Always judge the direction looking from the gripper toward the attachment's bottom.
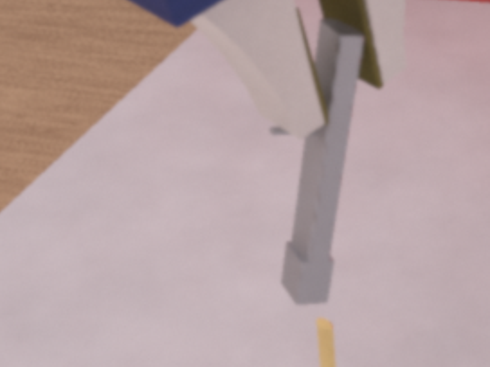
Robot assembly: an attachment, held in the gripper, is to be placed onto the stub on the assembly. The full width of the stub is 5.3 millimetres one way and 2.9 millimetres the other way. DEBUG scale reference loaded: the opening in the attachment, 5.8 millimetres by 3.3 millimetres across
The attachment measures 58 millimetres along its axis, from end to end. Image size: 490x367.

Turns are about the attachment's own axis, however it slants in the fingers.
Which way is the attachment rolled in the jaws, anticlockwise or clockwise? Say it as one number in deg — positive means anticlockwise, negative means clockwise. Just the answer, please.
-15

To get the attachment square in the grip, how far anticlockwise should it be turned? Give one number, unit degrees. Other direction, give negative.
+15
